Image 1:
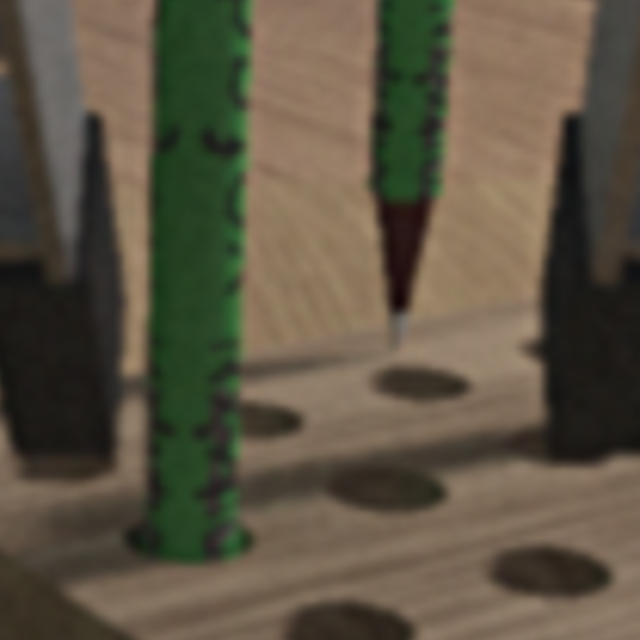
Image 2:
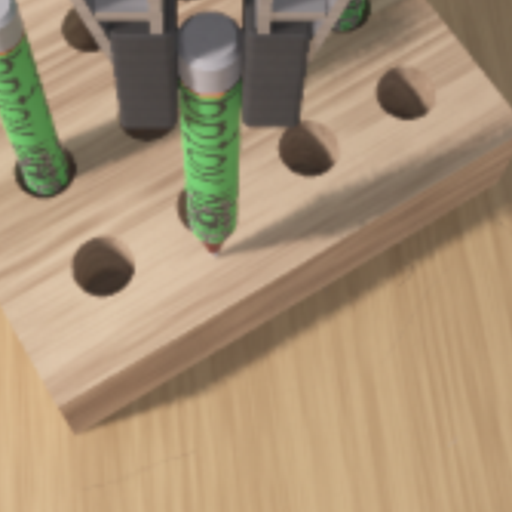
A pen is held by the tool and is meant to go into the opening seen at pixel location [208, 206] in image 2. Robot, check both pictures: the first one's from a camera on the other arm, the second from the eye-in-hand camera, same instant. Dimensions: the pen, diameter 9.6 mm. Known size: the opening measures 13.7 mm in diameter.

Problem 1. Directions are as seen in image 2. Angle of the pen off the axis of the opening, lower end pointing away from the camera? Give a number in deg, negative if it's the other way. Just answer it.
0

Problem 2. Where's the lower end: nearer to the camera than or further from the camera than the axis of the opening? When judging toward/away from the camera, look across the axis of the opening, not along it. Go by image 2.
Nearer

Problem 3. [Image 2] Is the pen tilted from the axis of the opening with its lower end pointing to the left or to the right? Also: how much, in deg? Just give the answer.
0°
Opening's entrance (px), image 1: (417, 383)
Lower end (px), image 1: (396, 350)
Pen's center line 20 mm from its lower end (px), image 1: (404, 200)
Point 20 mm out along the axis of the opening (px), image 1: (427, 228)
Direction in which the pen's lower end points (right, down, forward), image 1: [-0.04, 0.91, 0.41]
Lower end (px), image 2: (213, 256)
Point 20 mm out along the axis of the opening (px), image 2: (207, 168)
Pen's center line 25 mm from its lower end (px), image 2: (212, 212)
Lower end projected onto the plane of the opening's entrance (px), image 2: (213, 257)
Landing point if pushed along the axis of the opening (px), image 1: (395, 354)
